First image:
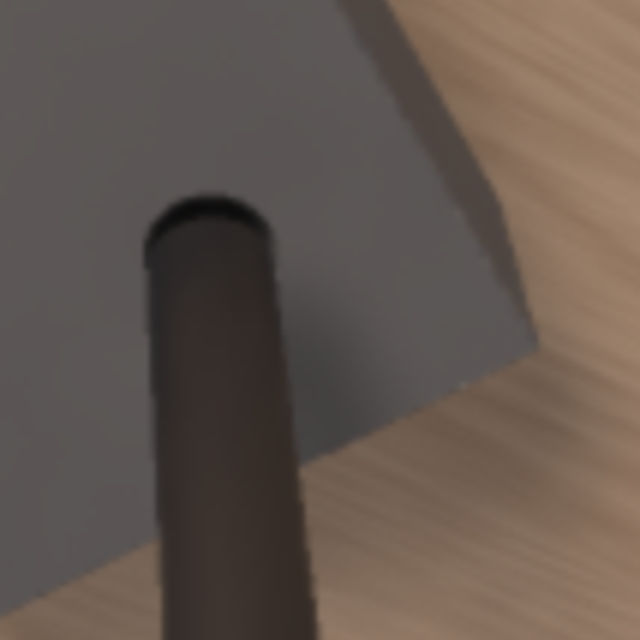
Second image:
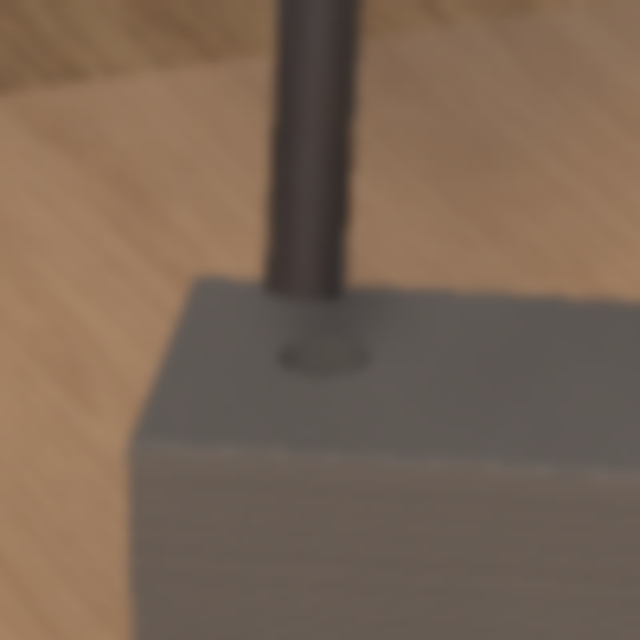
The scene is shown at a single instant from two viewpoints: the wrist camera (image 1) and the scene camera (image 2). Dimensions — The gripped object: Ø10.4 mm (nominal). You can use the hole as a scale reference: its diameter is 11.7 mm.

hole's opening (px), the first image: (210,255)
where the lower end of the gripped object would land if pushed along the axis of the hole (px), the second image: (304,368)
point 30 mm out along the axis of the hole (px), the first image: (215,451)
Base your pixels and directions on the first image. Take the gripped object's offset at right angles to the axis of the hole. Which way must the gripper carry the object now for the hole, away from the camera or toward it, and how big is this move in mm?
Away from the camera, 4.1 mm.
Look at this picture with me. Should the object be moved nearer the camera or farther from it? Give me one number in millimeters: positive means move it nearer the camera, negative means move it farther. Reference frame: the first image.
-4.1 mm
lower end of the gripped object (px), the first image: (210,271)
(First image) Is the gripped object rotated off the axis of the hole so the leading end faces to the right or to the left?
left
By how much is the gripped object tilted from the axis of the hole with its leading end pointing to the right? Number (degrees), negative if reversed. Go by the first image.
-2
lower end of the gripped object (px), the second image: (304,290)
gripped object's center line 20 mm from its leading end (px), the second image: (313,127)
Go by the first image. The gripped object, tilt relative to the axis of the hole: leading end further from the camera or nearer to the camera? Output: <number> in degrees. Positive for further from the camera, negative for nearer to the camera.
-8
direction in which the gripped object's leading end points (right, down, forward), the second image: [-0.06, 0.88, 0.48]
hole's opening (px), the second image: (324,357)
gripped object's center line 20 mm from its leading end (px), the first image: (224,437)
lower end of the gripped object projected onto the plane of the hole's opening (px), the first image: (208,212)
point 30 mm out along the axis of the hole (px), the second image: (324,126)
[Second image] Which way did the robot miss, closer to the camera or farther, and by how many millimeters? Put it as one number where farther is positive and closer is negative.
-3.3 mm
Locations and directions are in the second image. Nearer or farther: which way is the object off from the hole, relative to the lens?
Nearer
